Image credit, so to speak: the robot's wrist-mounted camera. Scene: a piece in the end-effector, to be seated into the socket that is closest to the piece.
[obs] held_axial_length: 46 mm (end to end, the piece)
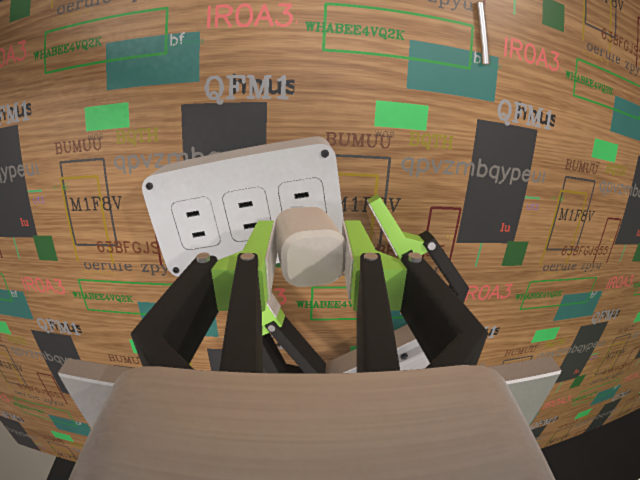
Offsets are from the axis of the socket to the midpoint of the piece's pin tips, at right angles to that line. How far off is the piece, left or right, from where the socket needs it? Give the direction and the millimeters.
4.0 mm left

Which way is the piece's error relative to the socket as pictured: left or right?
Left

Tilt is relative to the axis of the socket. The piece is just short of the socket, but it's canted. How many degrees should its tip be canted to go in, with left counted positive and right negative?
-8°

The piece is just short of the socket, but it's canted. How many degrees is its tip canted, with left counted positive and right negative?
+8°

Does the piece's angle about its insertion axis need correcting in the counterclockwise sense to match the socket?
Yes.

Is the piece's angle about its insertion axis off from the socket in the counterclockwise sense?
No.

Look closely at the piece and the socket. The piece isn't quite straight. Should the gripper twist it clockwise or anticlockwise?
anticlockwise
